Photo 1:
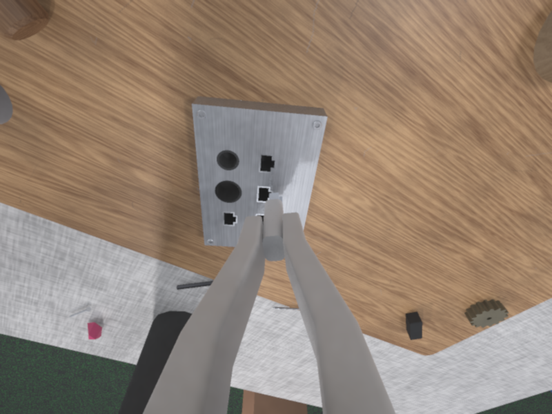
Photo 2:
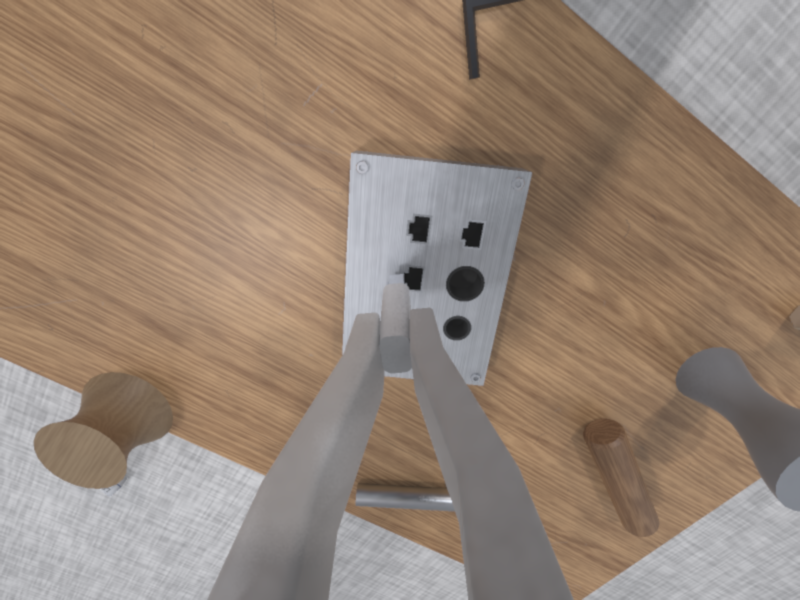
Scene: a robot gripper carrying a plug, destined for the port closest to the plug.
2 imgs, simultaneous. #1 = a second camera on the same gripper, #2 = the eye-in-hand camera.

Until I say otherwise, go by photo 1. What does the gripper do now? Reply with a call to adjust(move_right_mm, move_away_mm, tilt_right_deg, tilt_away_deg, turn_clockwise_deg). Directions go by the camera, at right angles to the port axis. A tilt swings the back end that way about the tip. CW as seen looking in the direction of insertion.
adjust(-8.4, 0.6, 1, 6, 12)
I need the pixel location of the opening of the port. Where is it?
(263, 194)
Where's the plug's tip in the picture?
(274, 199)
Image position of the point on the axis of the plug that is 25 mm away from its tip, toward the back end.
(274, 219)
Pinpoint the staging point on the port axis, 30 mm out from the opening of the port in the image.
(262, 220)
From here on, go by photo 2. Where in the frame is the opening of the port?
(414, 279)
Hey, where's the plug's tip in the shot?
(397, 284)
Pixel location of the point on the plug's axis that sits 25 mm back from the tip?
(397, 312)
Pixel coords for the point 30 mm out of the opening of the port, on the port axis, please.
(415, 304)
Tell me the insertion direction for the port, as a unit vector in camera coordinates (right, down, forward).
[0.03, -0.42, 0.91]
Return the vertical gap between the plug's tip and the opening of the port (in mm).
7.2
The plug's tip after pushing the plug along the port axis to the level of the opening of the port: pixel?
(398, 279)
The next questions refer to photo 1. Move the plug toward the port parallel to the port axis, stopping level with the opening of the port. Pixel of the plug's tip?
(274, 194)
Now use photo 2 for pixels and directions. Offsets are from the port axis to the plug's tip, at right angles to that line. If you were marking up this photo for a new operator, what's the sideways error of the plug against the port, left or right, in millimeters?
Left, 8.4 mm
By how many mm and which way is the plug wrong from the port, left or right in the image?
8.4 mm left
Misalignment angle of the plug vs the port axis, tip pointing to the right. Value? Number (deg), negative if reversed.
-1.2
